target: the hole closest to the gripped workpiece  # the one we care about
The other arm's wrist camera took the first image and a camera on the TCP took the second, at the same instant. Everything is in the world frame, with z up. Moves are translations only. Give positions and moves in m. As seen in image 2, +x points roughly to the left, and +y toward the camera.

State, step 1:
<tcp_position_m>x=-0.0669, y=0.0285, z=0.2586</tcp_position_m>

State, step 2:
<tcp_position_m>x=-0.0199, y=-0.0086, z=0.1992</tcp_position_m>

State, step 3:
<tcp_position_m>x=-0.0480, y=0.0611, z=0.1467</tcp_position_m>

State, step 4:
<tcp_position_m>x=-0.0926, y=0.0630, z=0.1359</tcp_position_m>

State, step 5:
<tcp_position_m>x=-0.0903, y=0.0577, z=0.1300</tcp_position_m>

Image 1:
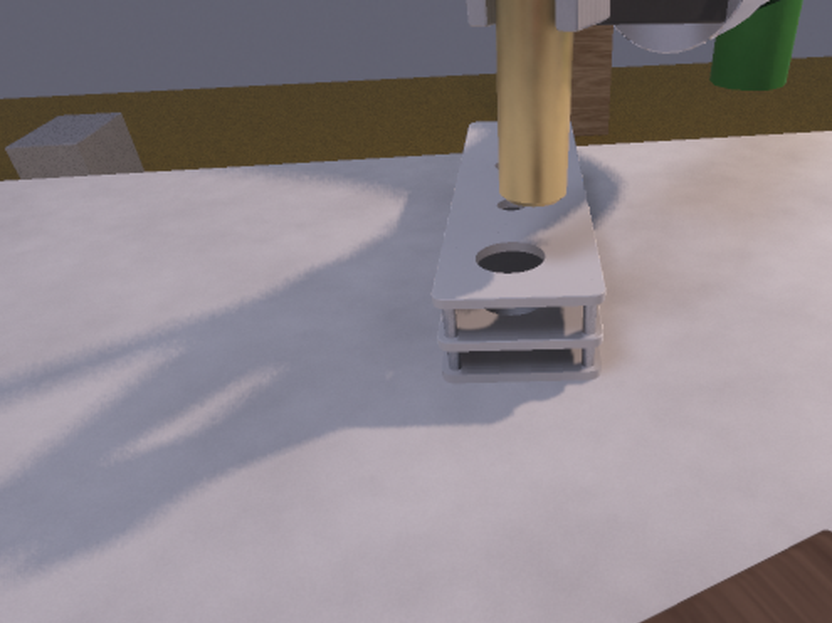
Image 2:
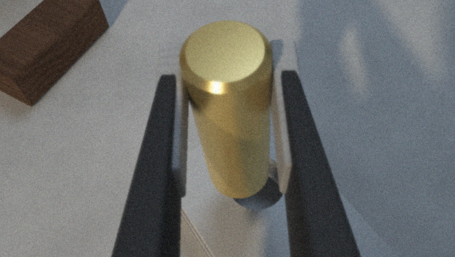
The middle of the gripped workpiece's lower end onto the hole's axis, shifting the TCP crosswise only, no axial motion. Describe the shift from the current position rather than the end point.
x=-0.0073, y=-0.0058, z=0.0000
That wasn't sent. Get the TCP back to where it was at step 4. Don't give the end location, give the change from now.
x=-0.0023, y=0.0053, z=0.0059
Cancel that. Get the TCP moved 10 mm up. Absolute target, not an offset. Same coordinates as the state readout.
x=-0.0903, y=0.0577, z=0.1400
